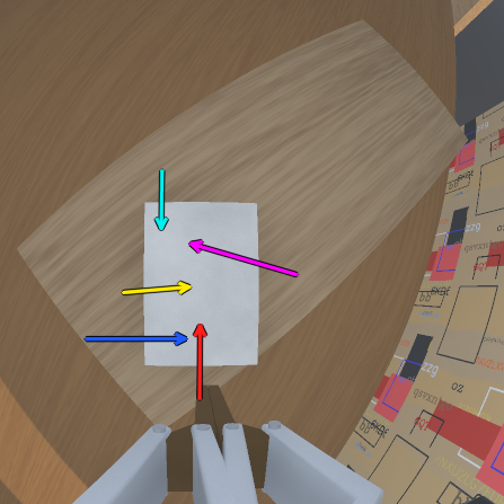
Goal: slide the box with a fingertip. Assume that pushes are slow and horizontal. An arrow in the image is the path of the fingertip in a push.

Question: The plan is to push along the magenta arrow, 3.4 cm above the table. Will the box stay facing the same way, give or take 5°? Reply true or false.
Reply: false
